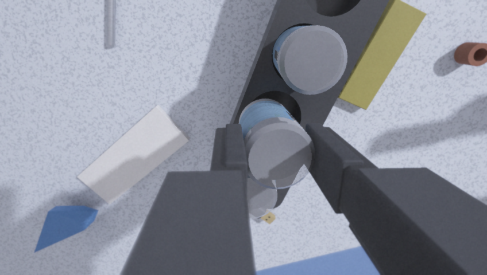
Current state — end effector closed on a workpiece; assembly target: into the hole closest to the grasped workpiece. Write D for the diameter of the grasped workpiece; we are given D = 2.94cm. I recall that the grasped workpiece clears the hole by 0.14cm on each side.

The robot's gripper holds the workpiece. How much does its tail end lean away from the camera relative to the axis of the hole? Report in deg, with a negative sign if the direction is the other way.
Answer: -1

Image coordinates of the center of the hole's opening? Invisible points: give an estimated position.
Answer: [273, 117]

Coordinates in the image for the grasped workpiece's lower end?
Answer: [263, 123]

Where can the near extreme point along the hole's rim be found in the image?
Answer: [269, 91]

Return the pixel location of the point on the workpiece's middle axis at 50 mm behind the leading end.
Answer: [279, 157]

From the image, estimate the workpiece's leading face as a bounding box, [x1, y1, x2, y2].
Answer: [242, 101, 285, 143]

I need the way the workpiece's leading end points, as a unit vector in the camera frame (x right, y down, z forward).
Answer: [-0.05, -0.33, 0.94]

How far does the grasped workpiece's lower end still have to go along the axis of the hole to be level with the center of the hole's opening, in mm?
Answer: 3.8 mm

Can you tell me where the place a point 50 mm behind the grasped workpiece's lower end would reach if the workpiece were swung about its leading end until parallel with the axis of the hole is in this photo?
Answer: [268, 162]

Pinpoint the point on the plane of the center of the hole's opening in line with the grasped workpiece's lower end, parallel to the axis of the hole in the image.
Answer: [263, 121]
